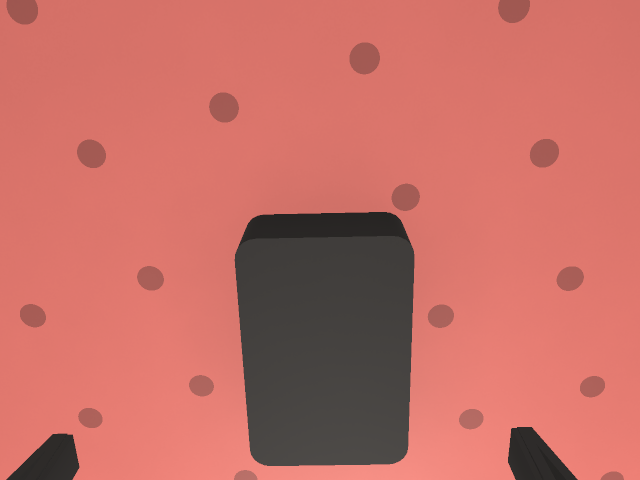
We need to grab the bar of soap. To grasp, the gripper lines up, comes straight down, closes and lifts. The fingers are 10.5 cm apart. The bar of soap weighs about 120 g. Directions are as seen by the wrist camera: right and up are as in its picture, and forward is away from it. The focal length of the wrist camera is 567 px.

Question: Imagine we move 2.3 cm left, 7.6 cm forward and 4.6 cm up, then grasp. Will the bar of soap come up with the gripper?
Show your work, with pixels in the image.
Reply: Open fingertips: [103, 253] and [381, 248]
Their height above the table: 0.3 cm
Way in: a finger hits the bar of soap at [388, 286].
Answer: No.
